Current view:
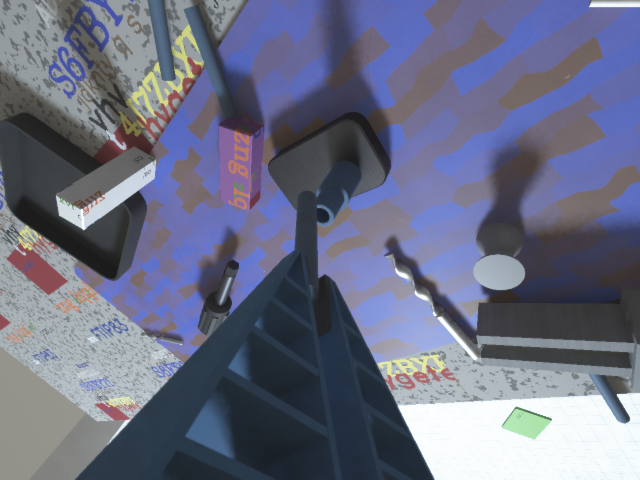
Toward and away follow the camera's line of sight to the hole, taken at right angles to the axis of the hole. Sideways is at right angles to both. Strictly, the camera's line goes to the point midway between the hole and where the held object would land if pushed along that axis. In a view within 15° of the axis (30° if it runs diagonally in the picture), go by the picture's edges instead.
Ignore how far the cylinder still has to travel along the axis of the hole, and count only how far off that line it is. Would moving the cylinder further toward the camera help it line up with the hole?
No

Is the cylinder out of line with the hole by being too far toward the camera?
Yes

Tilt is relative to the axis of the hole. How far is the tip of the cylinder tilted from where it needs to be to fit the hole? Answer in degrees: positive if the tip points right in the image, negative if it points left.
-17°

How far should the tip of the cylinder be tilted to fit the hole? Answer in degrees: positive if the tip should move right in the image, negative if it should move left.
+17°

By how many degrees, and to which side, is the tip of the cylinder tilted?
17° to the left

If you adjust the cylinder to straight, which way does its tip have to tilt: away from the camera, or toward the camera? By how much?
Toward the camera, 14 degrees

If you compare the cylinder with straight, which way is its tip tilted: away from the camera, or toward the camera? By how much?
Away from the camera, 14 degrees

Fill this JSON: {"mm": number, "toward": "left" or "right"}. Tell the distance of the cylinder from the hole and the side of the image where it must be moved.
{"mm": 8.7, "toward": "right"}

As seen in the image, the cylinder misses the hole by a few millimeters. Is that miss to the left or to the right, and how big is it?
To the left, 8.7 mm

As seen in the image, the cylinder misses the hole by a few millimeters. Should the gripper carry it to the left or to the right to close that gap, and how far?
To the right, 8.7 mm
